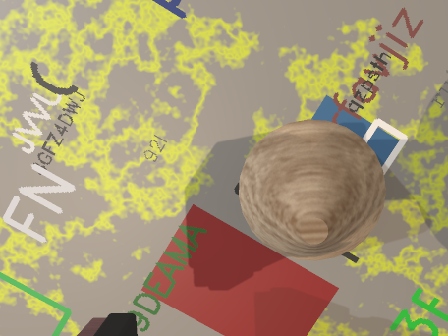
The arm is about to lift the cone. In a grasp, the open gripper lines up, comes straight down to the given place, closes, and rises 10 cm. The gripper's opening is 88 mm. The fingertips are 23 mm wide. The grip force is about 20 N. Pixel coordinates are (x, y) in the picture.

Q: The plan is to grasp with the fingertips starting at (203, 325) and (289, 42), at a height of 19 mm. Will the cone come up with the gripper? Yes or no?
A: No
